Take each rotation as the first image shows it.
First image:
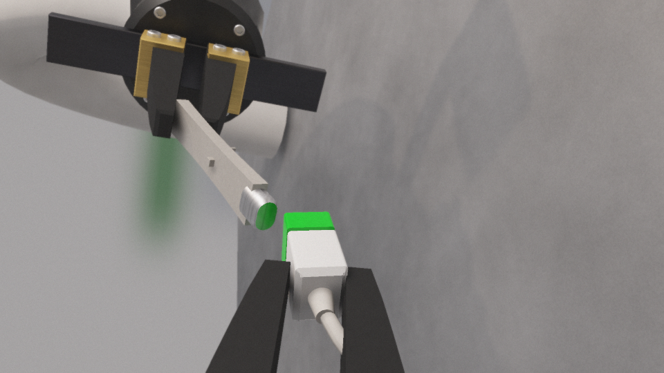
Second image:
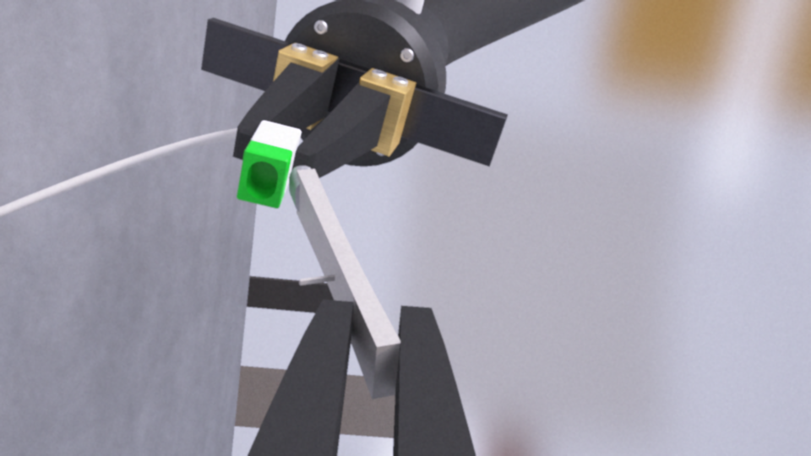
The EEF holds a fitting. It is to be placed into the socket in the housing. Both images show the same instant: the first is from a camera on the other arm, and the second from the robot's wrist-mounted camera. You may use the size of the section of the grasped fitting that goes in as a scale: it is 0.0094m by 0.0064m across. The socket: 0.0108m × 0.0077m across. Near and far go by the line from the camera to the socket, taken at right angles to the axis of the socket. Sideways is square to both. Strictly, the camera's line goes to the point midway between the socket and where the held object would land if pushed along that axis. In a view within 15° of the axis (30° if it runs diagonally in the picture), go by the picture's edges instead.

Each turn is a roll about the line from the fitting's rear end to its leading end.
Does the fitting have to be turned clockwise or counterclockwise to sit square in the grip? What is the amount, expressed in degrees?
0°
